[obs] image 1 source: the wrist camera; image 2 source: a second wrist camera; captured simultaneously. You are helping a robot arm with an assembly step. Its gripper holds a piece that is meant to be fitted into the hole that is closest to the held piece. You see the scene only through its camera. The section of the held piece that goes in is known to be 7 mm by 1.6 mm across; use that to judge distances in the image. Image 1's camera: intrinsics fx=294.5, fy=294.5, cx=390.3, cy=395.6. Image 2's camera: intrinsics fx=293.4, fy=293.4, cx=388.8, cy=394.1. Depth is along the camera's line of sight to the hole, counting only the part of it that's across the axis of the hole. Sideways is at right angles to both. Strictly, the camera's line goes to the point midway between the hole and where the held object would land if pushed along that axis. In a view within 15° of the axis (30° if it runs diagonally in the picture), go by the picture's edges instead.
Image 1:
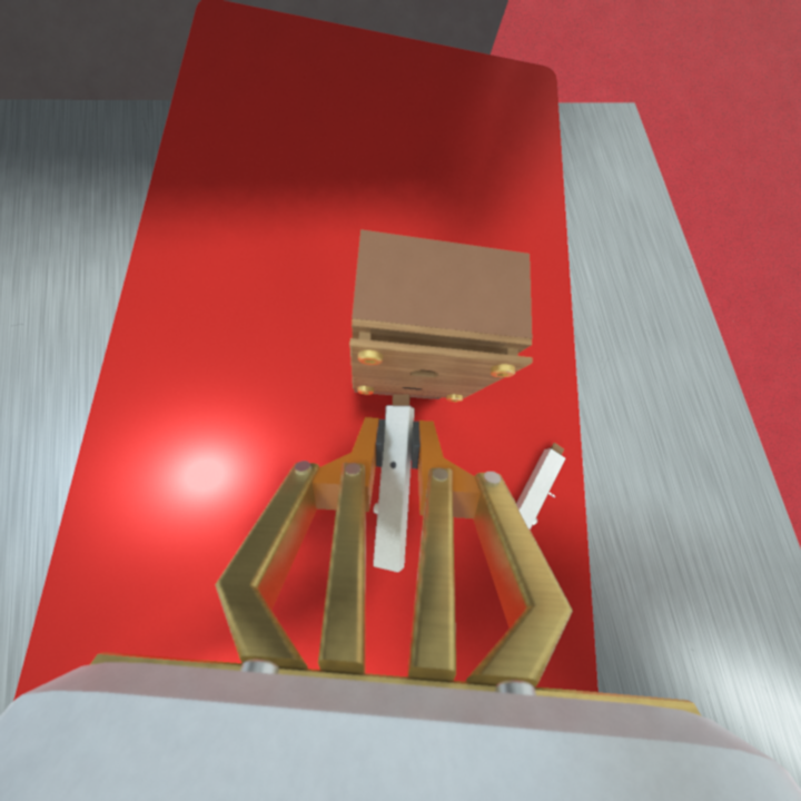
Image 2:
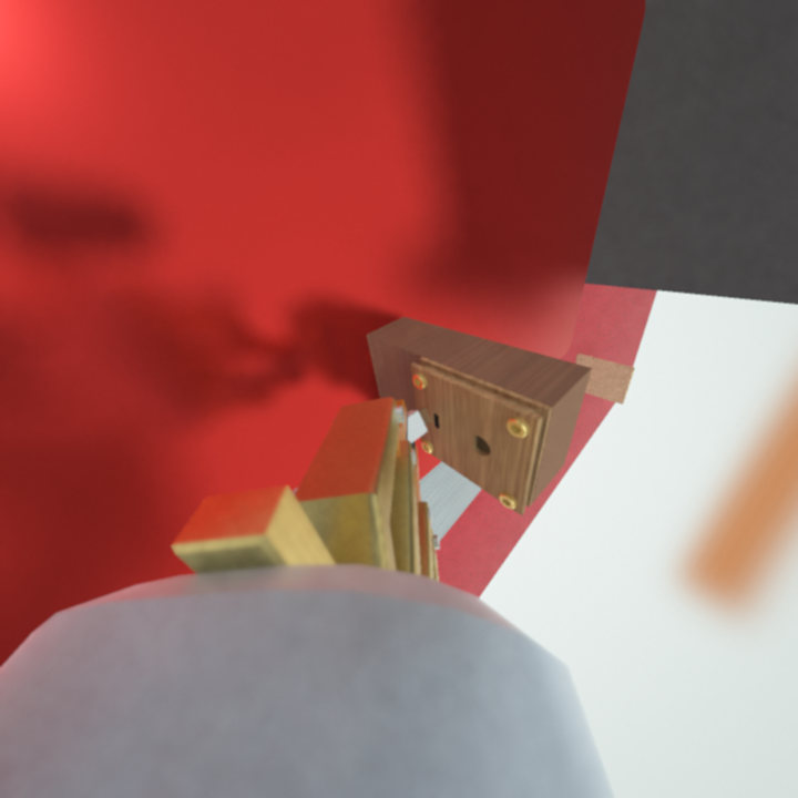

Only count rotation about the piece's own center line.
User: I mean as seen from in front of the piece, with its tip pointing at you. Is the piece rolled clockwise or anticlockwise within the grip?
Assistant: Clockwise
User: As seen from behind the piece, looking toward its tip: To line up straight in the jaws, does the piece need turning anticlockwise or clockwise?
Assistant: Clockwise
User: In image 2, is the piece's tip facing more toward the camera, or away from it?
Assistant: Away
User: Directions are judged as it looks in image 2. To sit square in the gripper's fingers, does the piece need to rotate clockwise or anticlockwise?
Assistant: Clockwise
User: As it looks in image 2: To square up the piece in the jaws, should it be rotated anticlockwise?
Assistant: No
